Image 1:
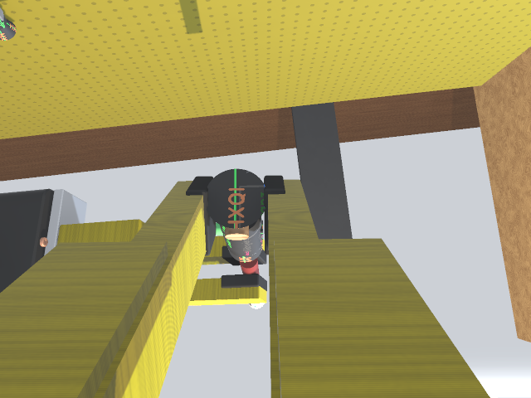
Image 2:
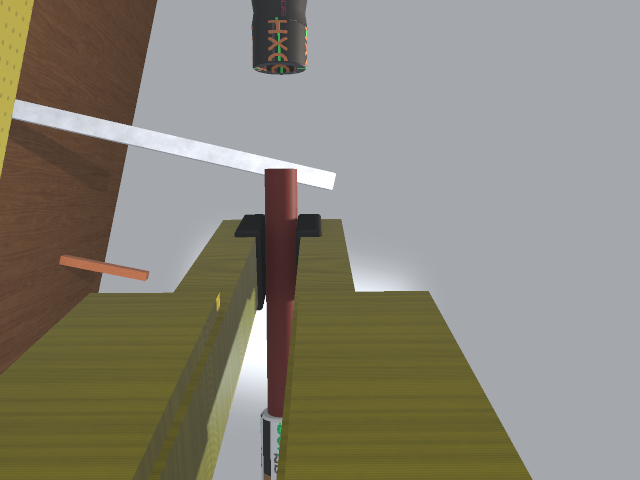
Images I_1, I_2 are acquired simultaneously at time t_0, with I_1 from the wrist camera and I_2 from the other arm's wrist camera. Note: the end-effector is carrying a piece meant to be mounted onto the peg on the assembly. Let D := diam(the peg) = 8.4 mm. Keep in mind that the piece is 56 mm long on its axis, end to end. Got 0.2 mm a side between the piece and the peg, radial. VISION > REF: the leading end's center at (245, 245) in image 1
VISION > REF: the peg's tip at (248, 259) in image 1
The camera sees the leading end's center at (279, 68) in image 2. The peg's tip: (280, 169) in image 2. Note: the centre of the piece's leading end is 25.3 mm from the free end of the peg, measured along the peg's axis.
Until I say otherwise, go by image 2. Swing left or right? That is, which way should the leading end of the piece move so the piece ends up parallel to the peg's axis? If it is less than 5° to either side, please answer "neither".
neither
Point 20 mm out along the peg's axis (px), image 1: (246, 248)
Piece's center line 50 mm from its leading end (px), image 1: (237, 204)
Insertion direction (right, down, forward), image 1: [0.01, 0.34, 0.94]
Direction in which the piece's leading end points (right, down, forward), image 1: [0.01, 0.34, 0.94]
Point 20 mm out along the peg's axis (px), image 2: (279, 90)
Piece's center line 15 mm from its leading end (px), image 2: (279, 8)
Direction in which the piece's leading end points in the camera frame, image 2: [0.01, 1.00, 0.06]
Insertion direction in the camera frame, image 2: [0.01, 1.00, 0.06]
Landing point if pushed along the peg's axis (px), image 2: (281, 169)
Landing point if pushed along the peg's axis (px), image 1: (248, 259)
